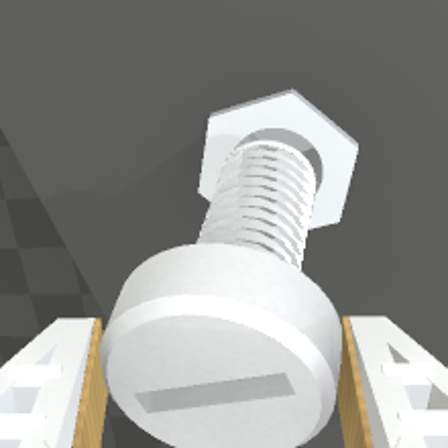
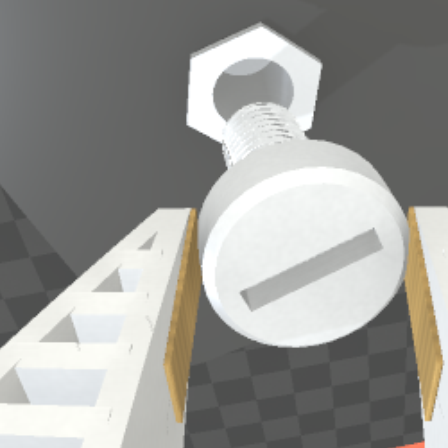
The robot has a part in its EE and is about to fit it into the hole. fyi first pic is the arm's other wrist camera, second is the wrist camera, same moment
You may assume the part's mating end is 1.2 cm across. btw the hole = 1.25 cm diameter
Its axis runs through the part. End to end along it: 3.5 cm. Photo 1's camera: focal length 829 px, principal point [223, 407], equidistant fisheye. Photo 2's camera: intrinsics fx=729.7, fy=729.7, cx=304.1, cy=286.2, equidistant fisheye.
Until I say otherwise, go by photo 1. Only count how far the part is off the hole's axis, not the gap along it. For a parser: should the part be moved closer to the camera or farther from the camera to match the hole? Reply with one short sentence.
It should be moved farther from the camera.
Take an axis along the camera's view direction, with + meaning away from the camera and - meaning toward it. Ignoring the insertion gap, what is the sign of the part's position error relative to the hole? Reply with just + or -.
-
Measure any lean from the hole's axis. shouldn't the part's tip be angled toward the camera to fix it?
no
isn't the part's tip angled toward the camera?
yes
